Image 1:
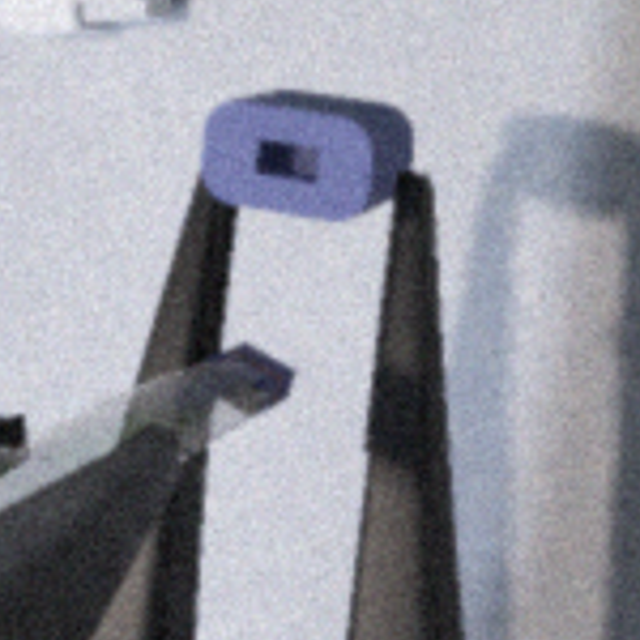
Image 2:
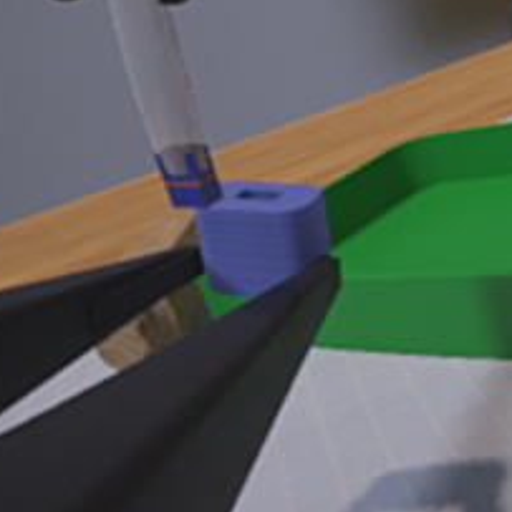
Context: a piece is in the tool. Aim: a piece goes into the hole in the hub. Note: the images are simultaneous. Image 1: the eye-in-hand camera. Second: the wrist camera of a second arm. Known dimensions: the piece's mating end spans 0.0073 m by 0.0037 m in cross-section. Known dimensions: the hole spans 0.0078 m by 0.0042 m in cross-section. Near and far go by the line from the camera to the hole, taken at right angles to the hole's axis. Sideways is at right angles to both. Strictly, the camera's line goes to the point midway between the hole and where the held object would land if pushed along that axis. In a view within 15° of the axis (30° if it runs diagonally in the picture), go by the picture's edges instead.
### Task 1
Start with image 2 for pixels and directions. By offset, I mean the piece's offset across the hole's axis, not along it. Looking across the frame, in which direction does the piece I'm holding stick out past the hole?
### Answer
To the left.
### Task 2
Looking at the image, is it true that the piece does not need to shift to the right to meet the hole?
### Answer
No
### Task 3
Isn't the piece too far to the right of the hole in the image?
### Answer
No
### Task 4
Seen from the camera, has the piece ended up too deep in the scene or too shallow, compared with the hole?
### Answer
Too shallow
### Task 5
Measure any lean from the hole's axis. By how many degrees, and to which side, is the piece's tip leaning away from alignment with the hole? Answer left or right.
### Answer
9 degrees, right
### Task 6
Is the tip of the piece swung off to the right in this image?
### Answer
Yes.
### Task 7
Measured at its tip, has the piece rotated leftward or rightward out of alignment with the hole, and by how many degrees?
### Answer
Rightward, 9°
